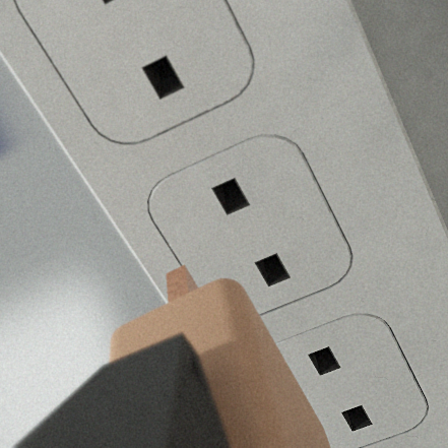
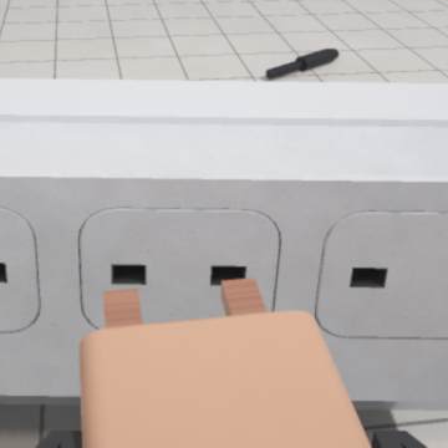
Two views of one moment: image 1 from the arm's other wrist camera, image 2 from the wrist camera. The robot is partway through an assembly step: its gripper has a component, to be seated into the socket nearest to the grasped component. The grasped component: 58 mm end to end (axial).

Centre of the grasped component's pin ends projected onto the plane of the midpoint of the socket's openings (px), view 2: (176,227)
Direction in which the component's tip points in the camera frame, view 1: [-0.01, -0.25, 0.97]
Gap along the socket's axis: 19.6 mm
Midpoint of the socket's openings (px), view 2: (178,275)
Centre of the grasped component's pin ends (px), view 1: (209,325)
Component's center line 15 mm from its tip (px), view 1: (218,378)
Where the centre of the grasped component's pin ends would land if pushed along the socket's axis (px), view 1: (201,259)

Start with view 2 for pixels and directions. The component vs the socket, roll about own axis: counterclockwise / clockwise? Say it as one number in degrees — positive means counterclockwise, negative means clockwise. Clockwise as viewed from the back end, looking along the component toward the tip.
0

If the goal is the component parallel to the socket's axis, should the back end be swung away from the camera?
No

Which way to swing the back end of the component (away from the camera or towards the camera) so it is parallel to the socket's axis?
Towards
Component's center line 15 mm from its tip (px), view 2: (194,358)
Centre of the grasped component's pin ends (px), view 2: (179,290)
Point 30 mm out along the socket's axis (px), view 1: (278,339)
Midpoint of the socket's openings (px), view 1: (252,234)

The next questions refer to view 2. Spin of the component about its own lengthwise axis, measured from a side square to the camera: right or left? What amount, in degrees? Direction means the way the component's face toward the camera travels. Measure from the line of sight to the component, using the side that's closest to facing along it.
11° right
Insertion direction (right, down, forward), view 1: [0.00, -0.40, 0.92]

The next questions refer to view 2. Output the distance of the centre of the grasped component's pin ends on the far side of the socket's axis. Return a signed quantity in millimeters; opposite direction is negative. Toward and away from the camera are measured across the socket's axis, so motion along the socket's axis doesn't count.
-12.8
